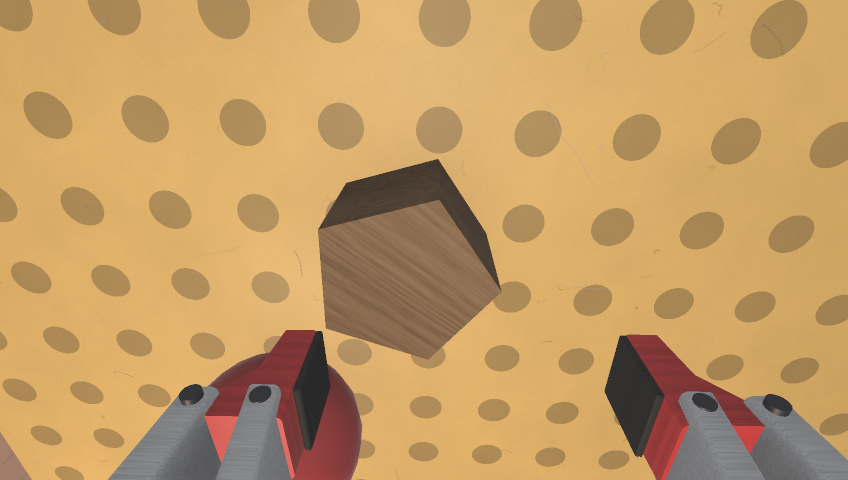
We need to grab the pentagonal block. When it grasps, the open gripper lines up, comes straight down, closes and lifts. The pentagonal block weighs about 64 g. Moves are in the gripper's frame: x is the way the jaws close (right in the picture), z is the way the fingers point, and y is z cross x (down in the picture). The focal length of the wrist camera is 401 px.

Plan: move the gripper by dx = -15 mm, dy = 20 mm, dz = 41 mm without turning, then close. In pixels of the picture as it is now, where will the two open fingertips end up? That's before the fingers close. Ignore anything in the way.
(318, 323) and (520, 326)

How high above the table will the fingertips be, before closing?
25 mm

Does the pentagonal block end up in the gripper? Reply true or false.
false

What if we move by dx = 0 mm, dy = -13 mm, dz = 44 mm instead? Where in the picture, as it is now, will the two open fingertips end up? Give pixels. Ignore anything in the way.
(352, 247) and (571, 249)

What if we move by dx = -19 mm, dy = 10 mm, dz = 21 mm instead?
(288, 336) and (523, 339)

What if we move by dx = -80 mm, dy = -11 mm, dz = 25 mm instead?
(101, 276) and (342, 279)

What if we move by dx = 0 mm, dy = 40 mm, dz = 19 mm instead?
(351, 404) and (568, 408)
